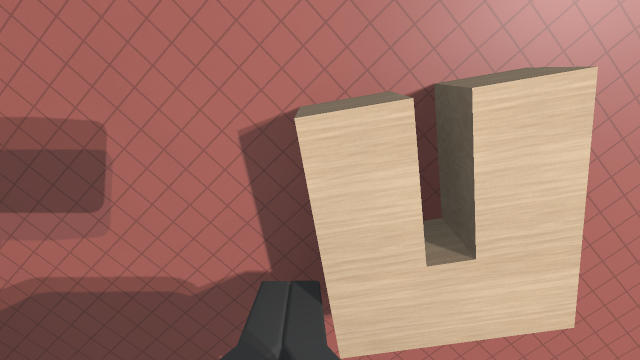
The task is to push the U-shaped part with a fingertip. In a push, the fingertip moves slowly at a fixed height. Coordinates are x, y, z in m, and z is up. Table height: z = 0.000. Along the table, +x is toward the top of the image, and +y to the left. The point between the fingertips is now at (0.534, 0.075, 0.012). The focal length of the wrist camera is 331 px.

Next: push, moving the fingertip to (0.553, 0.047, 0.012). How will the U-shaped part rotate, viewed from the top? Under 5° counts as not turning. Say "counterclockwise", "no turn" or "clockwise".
no turn
